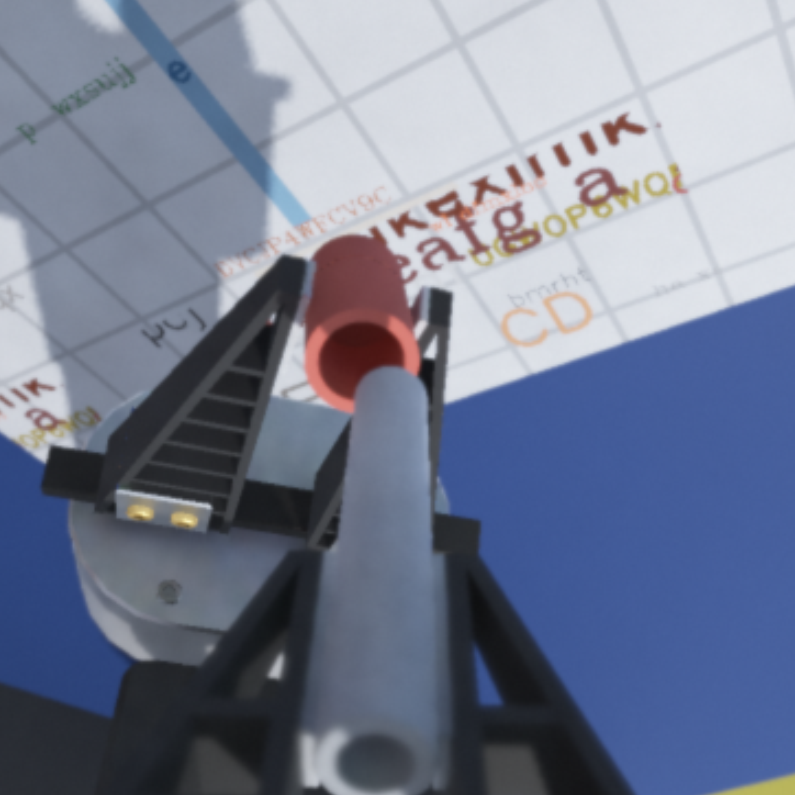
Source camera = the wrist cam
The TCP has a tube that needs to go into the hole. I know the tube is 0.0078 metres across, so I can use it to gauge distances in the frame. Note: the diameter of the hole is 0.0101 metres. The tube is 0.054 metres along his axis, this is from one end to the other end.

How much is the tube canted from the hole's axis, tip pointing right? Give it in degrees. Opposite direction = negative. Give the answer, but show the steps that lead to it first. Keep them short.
Tip at (390, 400)
50 mm back along its center line: (377, 715)
If it were straight, that would be at (441, 756)
The difference has a component of 58.2 px left
At about 14.98 px/mm, that's 58.2 / 14.98 = 3.9 mm
Its back end leans asin(3.9 / 50) = 4° that way, so its tip points right
Final answer: 4
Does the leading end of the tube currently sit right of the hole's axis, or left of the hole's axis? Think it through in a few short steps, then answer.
Tip at (390, 400), hole at (361, 362)
Gap along the axis ≈ 9.0 mm
Pushed straight in, it lands at (385, 362)
Its miss has a component of 23.5 px right
Scale that way ≈ 8.7 px/mm
Offset = 23.5 / 8.7 = 2.7 mm
Final answer: Right
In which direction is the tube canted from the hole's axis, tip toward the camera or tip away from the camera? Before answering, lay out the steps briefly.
If it were straight, the tube would be seen about 29° from end-on
It's seen about 24° from end-on
Its back end leans 29 - 24 = 5° toward the camera, so its tip points away from the camera
Final answer: Away
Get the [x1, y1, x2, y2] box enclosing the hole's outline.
[317, 321, 405, 401]
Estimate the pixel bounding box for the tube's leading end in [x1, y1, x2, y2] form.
[354, 366, 426, 432]
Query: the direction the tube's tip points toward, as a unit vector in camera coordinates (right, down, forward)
[0.02, -0.53, 0.85]
